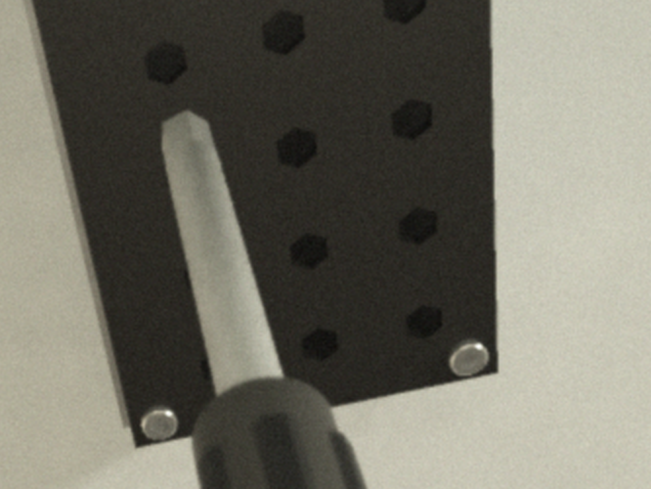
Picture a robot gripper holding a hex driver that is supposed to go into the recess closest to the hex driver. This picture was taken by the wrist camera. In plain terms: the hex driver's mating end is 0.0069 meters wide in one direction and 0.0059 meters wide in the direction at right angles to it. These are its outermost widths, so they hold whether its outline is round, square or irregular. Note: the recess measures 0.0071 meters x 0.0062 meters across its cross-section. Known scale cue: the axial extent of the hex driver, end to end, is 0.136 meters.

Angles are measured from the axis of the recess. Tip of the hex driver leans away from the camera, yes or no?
No
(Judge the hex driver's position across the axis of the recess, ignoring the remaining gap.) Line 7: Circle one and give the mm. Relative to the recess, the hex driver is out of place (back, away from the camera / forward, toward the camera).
Forward, toward the camera, 0.6 mm
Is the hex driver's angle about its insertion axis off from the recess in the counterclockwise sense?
No.
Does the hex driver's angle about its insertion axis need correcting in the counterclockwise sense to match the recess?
Yes.
